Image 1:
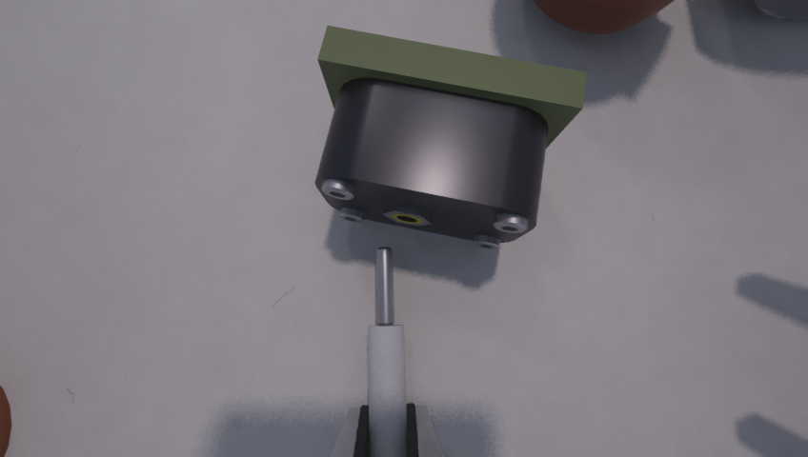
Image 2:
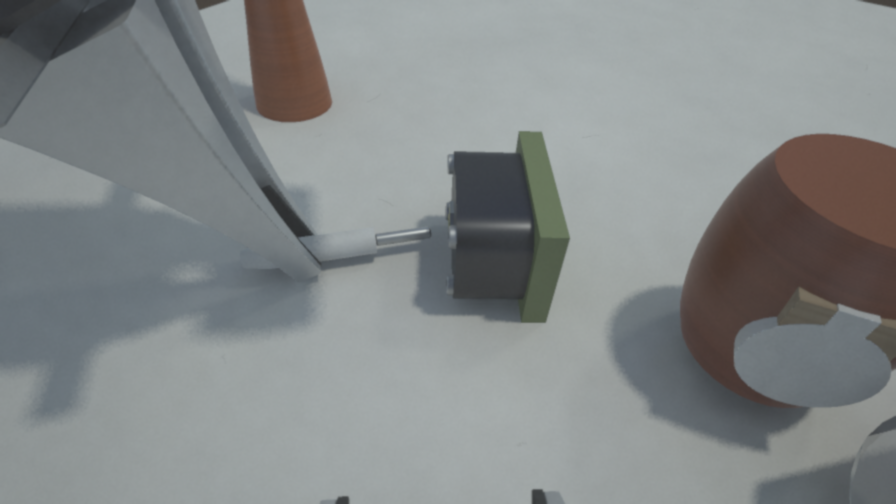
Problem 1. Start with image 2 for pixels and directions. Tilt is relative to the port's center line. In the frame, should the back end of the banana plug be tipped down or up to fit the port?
up
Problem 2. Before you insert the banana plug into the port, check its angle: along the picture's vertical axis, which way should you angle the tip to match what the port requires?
Down
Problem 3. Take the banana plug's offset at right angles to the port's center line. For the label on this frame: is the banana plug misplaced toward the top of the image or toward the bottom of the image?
Bottom
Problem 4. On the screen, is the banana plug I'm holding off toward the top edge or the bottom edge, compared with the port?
bottom
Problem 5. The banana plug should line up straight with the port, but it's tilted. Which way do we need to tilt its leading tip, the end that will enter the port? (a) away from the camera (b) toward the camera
b
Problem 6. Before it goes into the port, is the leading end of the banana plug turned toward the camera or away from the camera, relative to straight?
away
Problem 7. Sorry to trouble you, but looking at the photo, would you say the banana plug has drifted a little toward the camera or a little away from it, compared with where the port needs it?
away
